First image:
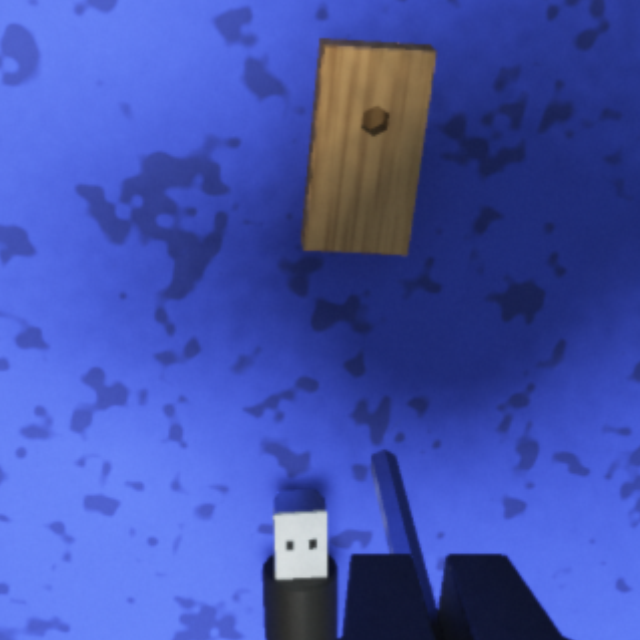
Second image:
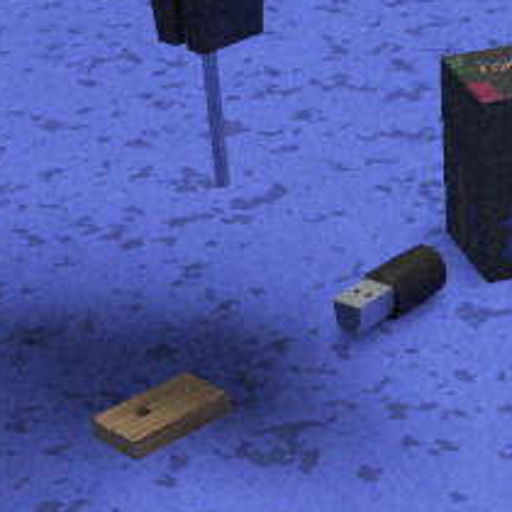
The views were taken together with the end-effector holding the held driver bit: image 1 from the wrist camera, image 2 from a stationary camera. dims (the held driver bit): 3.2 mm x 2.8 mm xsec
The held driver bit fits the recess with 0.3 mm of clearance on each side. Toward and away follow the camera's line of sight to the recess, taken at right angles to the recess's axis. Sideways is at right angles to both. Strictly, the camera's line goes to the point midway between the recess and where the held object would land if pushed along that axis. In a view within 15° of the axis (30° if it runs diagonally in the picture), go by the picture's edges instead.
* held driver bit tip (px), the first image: (382, 460)
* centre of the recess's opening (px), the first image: (375, 121)
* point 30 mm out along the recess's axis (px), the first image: (410, 186)
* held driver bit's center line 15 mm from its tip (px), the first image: (398, 525)
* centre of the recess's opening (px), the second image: (142, 412)
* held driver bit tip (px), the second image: (223, 185)
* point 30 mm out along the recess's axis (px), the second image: (125, 285)
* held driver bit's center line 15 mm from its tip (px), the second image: (215, 118)
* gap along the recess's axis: 43 mm
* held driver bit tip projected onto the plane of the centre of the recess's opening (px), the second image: (241, 365)
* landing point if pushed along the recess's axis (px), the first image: (342, 318)

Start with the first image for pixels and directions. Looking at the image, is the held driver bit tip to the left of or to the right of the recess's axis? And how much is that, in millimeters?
13 mm left

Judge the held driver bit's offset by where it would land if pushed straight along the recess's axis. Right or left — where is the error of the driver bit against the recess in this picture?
Left

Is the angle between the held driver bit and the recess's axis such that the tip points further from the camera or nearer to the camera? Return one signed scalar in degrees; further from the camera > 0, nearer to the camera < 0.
2.1

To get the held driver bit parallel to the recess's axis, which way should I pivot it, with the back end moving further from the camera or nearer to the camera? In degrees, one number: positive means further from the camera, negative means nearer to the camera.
2.1

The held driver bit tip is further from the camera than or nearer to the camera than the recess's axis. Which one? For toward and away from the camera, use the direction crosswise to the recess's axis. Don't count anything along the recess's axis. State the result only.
further

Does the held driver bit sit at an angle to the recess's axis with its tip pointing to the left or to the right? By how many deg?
0.7° right
